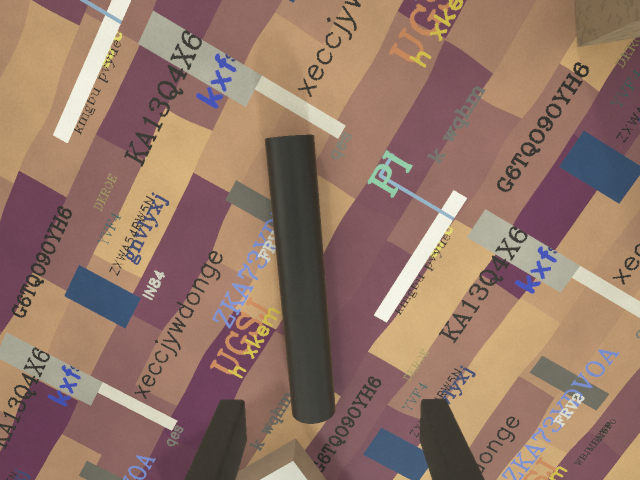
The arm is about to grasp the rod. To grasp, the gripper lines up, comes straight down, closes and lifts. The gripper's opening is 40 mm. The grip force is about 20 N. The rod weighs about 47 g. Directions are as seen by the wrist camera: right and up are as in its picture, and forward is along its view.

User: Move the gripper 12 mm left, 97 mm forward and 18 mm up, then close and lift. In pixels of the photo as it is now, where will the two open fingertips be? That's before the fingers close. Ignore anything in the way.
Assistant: (256, 291) and (342, 290)

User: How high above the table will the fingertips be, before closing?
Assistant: 18 mm

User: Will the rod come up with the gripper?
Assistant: No

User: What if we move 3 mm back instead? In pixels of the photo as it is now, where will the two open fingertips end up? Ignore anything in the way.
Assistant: (243, 426) and (423, 426)

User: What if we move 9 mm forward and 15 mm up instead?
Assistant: (252, 344) and (411, 343)
